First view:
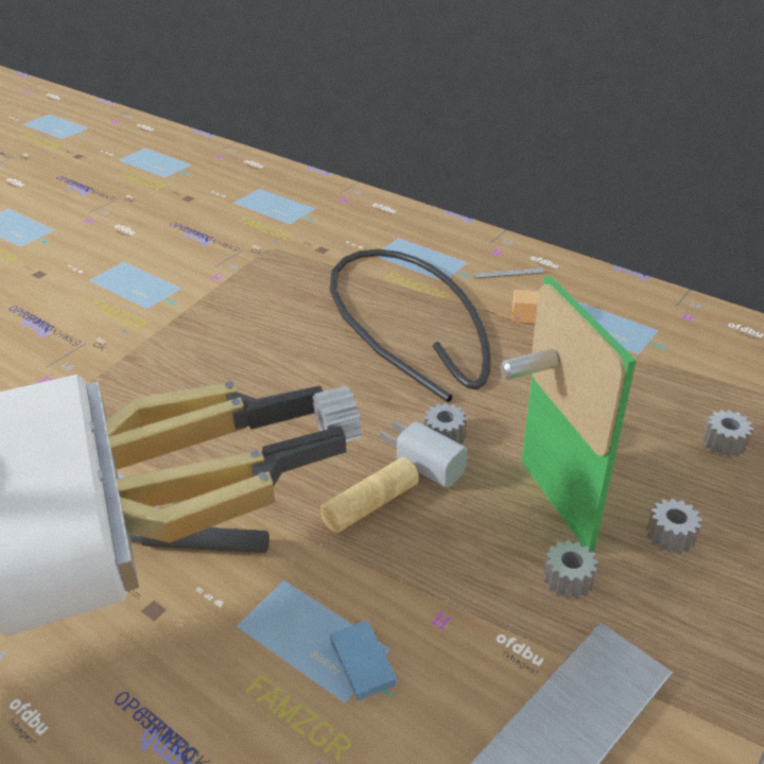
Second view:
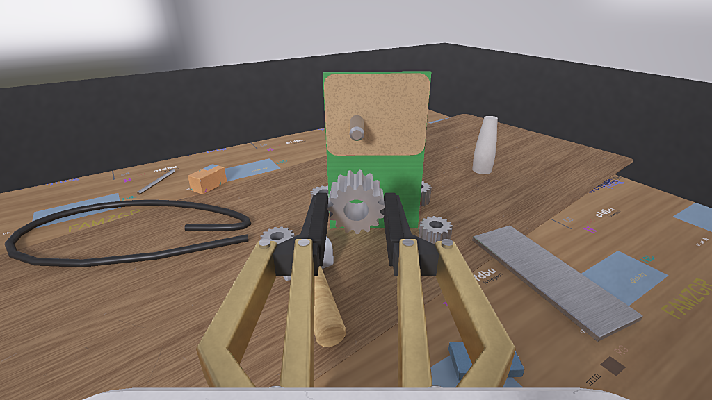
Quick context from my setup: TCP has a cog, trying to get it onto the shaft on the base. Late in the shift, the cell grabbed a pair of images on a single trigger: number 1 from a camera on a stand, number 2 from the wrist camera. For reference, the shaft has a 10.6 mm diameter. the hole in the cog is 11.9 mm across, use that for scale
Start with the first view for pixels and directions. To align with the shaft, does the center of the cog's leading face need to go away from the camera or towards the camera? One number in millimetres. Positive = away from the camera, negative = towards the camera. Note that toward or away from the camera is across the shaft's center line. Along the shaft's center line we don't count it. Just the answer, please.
-1
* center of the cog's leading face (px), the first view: [352, 412]
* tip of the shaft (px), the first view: [503, 371]
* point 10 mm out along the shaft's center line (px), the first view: [486, 375]
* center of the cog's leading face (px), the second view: [356, 193]
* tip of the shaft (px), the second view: [356, 134]
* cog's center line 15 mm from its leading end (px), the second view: [356, 208]
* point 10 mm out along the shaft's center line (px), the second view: [356, 139]
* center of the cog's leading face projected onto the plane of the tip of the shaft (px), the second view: [356, 137]
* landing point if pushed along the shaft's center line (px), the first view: [502, 373]
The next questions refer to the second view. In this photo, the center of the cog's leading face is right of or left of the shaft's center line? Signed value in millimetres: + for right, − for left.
0
